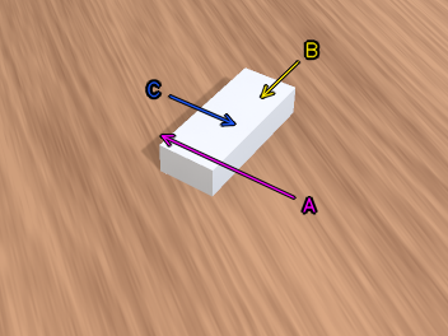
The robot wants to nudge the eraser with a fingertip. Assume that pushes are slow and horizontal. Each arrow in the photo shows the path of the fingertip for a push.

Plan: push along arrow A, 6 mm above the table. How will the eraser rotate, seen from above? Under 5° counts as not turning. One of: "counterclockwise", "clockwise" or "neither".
clockwise

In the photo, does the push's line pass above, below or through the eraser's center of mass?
Below it
